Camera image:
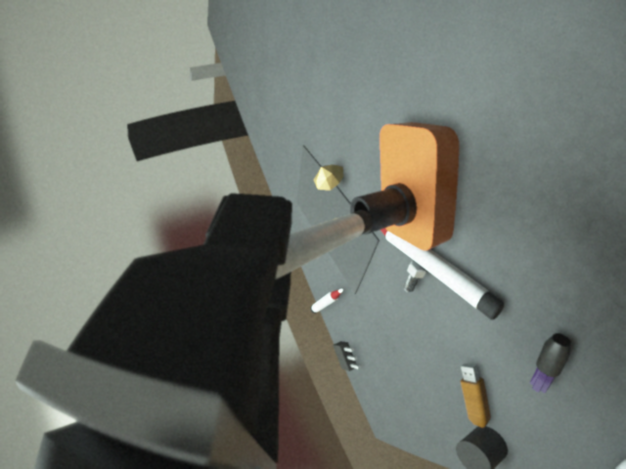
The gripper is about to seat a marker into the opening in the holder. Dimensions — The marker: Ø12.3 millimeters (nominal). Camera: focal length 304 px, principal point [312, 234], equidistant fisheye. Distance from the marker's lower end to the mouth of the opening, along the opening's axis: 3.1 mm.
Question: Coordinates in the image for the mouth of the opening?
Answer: [360, 216]
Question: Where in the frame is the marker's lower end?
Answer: [362, 221]
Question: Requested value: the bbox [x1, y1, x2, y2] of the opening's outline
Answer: [352, 201, 368, 230]
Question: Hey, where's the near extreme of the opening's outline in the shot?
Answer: [367, 213]
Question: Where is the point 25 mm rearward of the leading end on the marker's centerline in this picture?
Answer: [342, 230]
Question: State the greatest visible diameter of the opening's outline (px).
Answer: 29
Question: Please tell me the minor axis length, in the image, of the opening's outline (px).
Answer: 15
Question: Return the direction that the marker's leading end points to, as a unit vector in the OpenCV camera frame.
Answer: [0.52, -0.20, 0.83]
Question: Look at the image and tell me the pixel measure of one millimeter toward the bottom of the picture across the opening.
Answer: 1.8
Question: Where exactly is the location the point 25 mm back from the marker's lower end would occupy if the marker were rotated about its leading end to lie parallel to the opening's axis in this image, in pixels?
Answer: [321, 233]
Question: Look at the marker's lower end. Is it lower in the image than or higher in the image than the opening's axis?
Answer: lower
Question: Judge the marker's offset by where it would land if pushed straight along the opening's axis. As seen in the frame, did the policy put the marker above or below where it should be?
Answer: Below
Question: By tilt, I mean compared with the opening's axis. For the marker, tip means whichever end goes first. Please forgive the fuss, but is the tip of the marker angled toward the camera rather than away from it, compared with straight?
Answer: No
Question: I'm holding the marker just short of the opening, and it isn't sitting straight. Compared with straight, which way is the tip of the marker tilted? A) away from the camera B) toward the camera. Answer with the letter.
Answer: A
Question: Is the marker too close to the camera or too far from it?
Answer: Too close
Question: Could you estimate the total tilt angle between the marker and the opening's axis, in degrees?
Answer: 35
